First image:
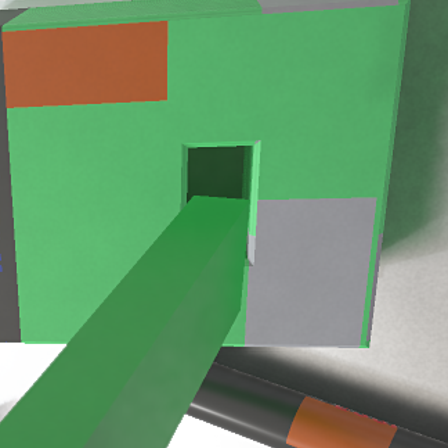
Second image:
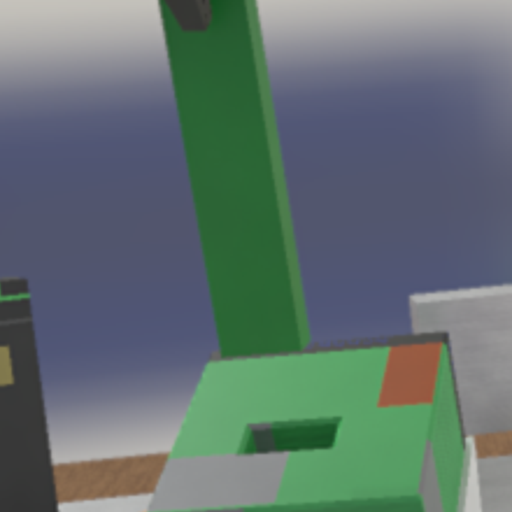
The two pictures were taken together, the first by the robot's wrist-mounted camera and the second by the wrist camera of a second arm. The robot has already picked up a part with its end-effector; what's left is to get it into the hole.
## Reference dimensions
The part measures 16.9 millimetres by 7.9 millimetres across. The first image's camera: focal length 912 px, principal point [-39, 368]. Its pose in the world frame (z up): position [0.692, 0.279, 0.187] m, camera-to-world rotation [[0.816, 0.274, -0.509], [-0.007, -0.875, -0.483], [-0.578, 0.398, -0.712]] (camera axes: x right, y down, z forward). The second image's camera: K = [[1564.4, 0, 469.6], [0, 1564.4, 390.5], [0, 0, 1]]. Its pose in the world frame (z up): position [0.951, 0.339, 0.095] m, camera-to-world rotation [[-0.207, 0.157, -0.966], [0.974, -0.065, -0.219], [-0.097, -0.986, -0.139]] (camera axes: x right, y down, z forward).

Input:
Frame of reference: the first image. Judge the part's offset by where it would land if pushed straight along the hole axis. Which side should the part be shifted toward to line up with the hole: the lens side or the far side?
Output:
the lens side

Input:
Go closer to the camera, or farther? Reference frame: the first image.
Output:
Closer.

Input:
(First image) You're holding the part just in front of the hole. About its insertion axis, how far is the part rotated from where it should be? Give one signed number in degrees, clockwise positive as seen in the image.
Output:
+2°

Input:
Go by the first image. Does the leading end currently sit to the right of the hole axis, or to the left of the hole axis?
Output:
Left

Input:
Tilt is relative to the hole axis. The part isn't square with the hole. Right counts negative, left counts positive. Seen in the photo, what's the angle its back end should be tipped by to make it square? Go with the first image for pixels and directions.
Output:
-14°

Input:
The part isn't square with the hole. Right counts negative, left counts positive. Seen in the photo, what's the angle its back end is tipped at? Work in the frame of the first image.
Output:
14°

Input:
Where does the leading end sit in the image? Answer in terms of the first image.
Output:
[217, 253]

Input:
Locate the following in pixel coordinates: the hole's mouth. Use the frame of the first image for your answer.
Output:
[218, 206]

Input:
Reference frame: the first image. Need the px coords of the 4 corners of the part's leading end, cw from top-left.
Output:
[193, 195], [250, 199], [240, 309], [187, 303]

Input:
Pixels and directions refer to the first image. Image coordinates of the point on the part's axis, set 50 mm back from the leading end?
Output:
[110, 414]

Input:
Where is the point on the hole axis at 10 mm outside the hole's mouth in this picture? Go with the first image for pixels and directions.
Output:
[220, 224]

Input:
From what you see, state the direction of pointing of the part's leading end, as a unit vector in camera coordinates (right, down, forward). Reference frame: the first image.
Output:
[0.44, -0.43, 0.79]

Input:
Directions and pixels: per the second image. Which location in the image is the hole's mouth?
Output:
[290, 435]

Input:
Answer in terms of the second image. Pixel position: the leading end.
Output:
[266, 349]

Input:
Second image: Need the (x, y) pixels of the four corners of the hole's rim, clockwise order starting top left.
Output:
[250, 426], [338, 419], [331, 445], [241, 452]

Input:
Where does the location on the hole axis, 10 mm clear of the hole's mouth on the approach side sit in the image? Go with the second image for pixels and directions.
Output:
[281, 395]

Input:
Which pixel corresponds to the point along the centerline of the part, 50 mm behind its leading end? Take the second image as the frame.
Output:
[225, 103]

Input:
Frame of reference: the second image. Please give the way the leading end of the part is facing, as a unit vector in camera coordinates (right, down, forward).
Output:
[0.12, 0.95, 0.29]

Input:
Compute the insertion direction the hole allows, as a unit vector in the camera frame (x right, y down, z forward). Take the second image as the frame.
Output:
[0.13, 0.85, 0.51]

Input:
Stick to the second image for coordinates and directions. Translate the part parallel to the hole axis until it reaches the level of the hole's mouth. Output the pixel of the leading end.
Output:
[286, 434]

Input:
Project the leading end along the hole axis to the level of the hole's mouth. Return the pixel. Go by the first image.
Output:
[214, 212]

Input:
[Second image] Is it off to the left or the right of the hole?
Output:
left
